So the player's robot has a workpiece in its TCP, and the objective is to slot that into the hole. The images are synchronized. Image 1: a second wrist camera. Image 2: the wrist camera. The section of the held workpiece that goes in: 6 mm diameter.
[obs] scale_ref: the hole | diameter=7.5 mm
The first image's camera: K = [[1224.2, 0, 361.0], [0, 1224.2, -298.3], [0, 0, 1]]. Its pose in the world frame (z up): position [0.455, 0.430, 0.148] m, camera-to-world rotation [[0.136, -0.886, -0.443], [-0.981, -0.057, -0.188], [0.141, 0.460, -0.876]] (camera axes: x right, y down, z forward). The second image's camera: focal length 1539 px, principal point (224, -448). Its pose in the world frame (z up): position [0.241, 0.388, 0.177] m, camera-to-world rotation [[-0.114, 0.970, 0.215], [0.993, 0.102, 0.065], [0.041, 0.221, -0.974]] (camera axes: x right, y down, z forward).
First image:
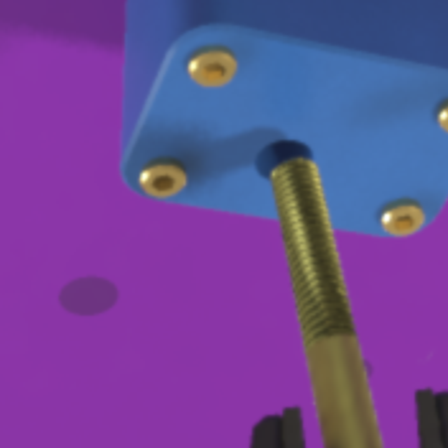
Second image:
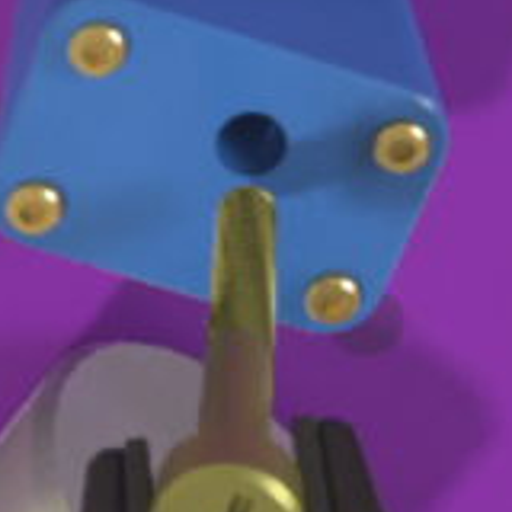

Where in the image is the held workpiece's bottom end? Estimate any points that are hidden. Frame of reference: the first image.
(294, 173)
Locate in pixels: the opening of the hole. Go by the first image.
(284, 161)
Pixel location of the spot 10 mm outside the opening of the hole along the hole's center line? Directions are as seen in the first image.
(291, 227)
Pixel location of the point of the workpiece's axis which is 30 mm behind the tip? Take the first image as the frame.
(348, 422)
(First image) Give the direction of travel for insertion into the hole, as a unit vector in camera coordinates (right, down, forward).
[-0.14, -0.46, 0.88]
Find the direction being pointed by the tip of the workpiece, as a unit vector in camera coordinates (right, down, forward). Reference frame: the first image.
[-0.23, -0.53, 0.82]
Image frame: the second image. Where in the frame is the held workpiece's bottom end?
(246, 211)
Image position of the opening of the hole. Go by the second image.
(251, 144)
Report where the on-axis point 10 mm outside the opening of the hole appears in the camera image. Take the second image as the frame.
(257, 206)
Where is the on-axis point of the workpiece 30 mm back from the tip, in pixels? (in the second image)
(234, 422)
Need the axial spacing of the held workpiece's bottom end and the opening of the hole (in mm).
5 mm
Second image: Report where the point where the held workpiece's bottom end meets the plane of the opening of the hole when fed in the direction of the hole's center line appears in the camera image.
(243, 177)
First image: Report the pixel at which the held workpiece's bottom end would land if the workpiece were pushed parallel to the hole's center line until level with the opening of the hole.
(290, 138)
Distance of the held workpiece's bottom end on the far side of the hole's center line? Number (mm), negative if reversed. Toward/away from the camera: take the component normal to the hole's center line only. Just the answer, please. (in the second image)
4
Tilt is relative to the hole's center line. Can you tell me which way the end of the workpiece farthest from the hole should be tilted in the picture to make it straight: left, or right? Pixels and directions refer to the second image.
Right
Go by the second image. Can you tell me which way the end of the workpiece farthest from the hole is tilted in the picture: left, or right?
Left
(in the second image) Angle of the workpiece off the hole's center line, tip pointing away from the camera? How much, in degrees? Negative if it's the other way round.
5.2
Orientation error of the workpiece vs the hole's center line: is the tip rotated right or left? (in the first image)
left
